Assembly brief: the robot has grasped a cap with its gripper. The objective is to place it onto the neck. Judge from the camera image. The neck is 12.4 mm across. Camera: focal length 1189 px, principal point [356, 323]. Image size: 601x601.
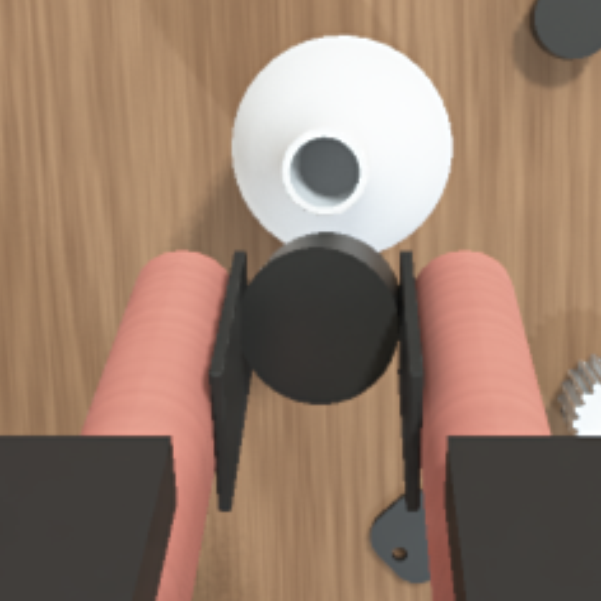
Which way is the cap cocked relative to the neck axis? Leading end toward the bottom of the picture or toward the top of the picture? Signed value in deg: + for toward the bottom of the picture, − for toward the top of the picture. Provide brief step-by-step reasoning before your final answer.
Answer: Leading end at [327, 305]
10 mm back along its center line: [319, 324]
If it were straight, that would be at [323, 321]
The difference has a component of 2.5 px toward the bottom of the picture
At about 8.44 px/mm, that's 2.5 / 8.44 = 0.3 mm
Its tail end leans asin(0.3 / 10) = 2° that way, so its leading end points toward the top of the picture
Final answer: -2

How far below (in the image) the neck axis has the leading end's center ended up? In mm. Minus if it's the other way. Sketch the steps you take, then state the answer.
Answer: Leading end at [327, 305], neck at [324, 172]
Gap along the axis ≈ 25.2 mm
Pushed straight on, it lands at [337, 273]
Its miss has a component of 100.7 px toward the bottom of the picture
Scale that way ≈ 6.93 px/mm
Offset = 100.7 / 6.93 = 14.5 mm
Final answer: +14.5

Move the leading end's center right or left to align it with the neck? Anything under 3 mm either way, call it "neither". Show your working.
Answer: Leading end at [327, 305], neck at [324, 172]
Gap along the axis ≈ 25.2 mm
Pushed straight on, it lands at [337, 273]
Its miss has a component of 11.9 px right
Scale that way ≈ 6.94 px/mm
Offset = 11.9 / 6.94 = 1.7 mm
Final answer: neither

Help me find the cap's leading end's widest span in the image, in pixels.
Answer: 150 px

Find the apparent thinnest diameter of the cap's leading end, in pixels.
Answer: 144 px

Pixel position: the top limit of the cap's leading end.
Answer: [327, 231]

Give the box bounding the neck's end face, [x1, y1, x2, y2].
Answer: [281, 128, 367, 215]

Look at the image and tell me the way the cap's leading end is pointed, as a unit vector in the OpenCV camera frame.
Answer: [0.07, -0.23, 0.97]

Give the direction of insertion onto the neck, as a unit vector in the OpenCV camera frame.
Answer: [0.03, -0.20, 0.98]

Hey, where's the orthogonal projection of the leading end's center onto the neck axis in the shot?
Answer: [313, 188]
